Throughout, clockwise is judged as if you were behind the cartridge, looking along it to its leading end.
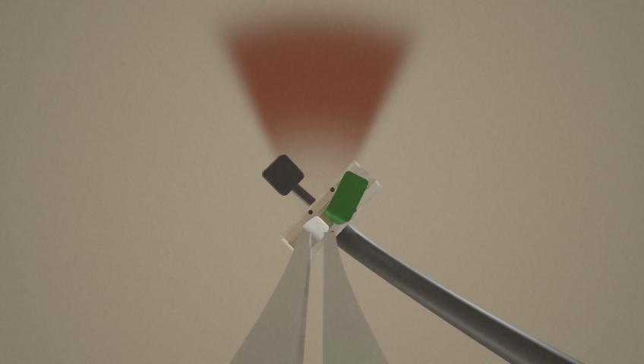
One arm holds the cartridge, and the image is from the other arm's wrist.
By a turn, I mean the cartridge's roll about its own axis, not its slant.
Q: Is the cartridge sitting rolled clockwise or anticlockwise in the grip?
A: clockwise
